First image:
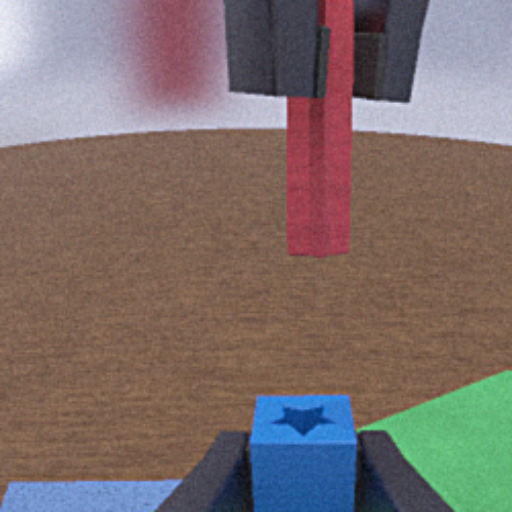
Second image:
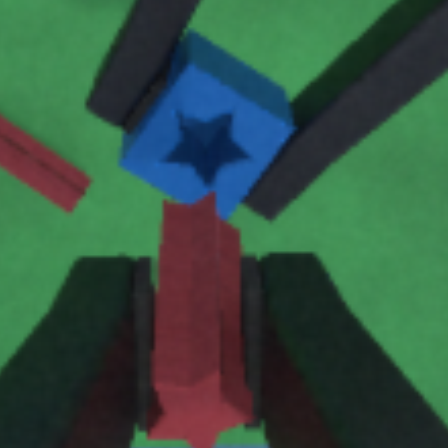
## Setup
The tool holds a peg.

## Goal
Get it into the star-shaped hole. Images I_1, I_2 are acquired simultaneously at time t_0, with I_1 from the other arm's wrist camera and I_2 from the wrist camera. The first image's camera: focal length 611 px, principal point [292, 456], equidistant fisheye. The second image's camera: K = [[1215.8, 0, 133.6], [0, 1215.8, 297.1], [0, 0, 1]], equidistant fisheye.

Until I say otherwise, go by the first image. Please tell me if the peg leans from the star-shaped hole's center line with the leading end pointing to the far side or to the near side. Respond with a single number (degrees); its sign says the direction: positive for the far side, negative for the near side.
0

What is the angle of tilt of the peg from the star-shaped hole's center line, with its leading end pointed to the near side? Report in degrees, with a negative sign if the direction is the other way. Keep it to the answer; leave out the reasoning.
0

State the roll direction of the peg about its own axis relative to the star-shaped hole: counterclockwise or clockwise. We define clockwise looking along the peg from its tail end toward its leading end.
counterclockwise

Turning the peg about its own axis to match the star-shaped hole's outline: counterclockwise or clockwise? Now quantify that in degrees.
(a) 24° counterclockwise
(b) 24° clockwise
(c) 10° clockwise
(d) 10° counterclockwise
c

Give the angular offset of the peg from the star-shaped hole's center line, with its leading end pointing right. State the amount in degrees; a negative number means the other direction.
-1
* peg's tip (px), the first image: [316, 252]
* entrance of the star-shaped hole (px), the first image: [303, 416]
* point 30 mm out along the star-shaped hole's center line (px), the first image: [302, 313]
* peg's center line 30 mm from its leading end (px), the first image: [317, 132]
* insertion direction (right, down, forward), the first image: [0.01, 0.86, 0.51]
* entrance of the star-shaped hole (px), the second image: [206, 147]
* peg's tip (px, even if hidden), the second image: [196, 225]
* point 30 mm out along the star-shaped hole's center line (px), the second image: [208, 204]
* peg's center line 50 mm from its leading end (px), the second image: [196, 367]
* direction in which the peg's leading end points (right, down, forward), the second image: [0.05, -0.47, 0.88]
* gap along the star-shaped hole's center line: 46.1 mm
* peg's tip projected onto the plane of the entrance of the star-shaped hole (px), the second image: [195, 135]
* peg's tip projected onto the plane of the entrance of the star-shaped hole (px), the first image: [316, 418]
